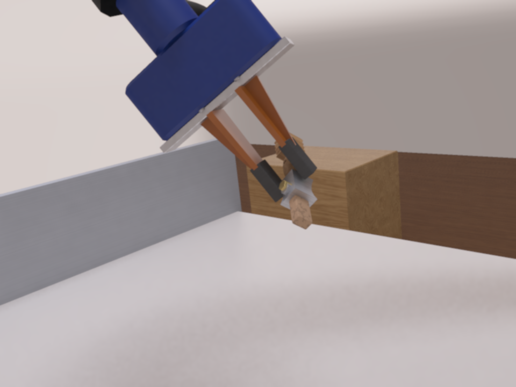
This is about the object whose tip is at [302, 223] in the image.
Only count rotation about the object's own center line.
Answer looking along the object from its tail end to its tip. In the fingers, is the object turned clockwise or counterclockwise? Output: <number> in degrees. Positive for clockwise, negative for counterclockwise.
16
